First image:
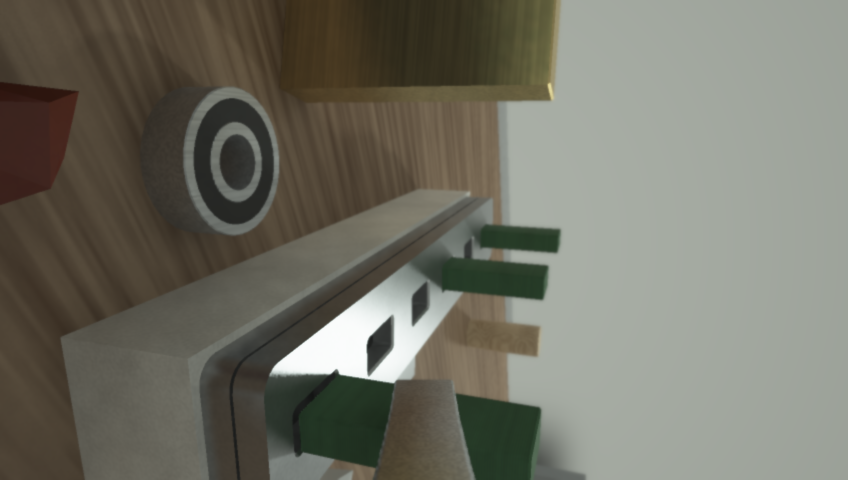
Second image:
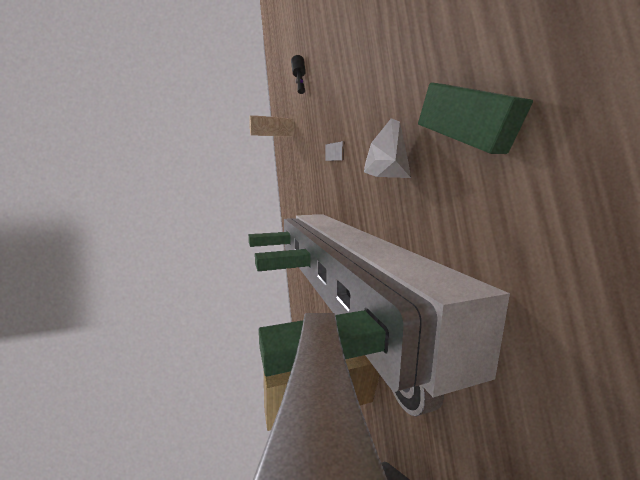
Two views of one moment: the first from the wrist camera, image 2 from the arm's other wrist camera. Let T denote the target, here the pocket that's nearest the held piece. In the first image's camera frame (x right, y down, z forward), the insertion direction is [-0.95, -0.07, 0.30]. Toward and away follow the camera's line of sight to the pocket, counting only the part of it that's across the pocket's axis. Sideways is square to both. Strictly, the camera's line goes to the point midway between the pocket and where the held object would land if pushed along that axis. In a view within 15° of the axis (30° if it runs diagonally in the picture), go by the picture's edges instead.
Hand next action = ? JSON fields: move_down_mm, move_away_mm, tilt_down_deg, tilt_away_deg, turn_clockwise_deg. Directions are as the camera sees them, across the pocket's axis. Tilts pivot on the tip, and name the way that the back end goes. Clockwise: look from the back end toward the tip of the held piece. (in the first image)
{"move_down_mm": 0.0, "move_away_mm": 0.0, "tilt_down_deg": 0, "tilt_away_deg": 0, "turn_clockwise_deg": 0}
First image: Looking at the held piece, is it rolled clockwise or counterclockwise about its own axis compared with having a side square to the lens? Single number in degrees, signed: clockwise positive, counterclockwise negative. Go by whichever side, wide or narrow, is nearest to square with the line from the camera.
-35
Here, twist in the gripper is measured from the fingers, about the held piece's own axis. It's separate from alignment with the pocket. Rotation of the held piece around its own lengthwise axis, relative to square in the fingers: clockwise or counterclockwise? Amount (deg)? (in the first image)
0°
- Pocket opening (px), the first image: (318, 410)
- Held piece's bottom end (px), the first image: (320, 410)
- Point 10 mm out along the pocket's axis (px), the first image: (360, 418)
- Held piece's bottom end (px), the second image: (374, 329)
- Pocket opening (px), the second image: (375, 329)
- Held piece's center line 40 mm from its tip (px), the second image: (279, 347)
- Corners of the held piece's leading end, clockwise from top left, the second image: (364, 310), (385, 331), (384, 350), (364, 327)
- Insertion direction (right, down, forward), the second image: [0.95, -0.07, 0.30]
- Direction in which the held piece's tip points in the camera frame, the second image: [0.95, -0.07, 0.30]
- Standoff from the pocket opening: 0.05 cm
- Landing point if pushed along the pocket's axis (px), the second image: (375, 329)
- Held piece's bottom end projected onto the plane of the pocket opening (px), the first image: (318, 410)
